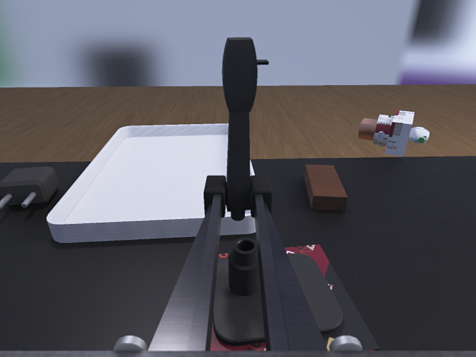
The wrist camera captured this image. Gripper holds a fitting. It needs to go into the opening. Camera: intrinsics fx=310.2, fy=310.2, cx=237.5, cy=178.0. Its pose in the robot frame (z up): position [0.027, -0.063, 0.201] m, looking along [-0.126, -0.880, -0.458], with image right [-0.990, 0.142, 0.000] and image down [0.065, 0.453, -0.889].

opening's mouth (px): (245, 245)
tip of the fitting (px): (237, 216)
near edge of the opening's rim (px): (245, 250)

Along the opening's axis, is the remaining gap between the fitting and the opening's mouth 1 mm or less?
no
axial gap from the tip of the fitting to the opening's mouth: 8 mm
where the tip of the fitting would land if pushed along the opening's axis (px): (237, 231)
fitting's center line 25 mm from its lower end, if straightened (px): (237, 162)

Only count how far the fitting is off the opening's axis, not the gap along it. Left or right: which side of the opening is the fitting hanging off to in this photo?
left

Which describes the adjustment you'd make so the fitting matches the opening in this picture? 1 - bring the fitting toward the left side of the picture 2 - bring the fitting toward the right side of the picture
2

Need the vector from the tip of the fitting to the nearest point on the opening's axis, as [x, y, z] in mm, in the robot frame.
[-1.8, 9.7, 0.0]

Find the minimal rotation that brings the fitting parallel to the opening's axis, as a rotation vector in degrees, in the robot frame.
[7, 0, 0]

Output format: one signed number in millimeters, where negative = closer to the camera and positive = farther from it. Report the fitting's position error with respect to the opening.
9

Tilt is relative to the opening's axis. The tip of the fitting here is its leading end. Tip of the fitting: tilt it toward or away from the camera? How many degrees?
Toward, 7°

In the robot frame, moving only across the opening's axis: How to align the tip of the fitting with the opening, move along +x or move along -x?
-x

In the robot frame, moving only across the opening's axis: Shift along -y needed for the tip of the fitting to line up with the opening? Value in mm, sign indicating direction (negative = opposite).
-10

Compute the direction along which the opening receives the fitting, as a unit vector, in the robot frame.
[0.00, 0.00, -1.00]
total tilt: 7°
